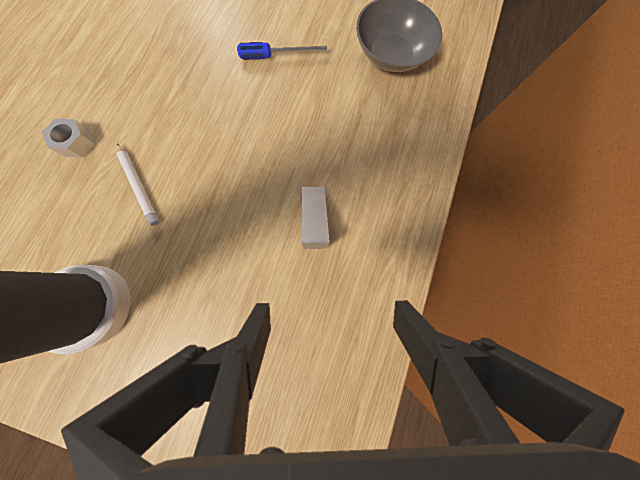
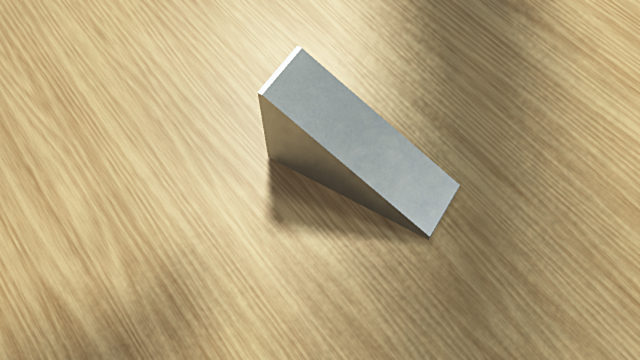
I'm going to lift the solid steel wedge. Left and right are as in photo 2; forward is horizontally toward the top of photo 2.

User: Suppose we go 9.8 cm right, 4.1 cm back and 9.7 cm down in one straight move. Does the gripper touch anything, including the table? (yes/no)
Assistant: no
